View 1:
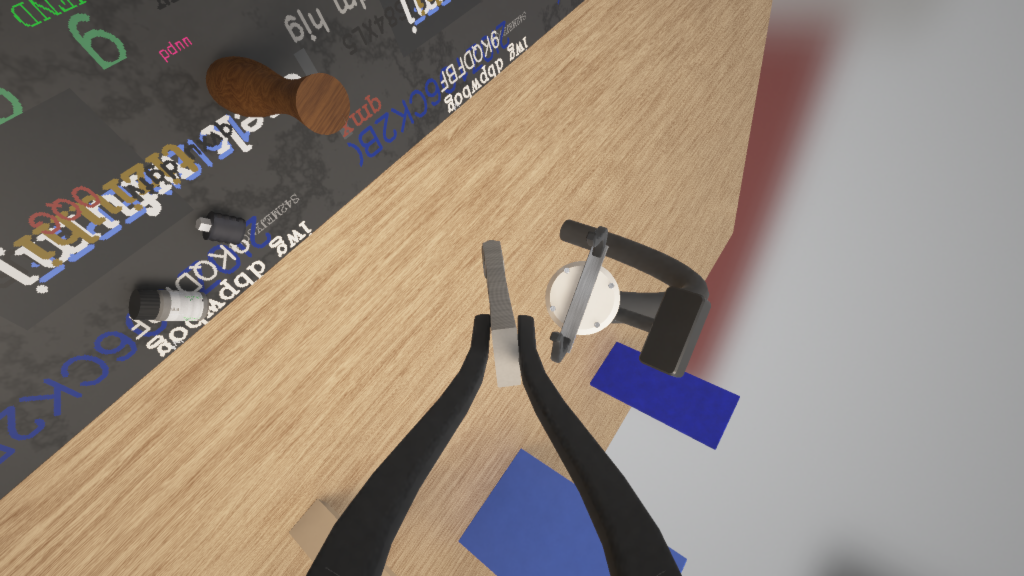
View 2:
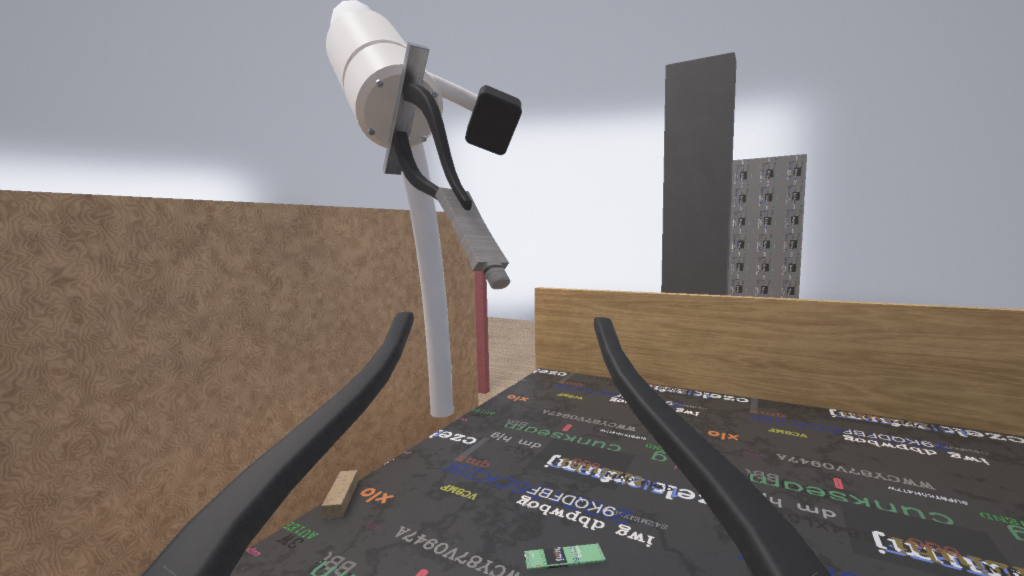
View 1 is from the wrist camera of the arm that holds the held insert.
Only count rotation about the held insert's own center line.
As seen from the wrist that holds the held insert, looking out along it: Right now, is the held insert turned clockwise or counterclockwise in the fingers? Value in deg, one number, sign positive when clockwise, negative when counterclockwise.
-6
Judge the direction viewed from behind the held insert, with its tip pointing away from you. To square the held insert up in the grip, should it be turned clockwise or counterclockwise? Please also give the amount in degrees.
clockwise, 6 degrees
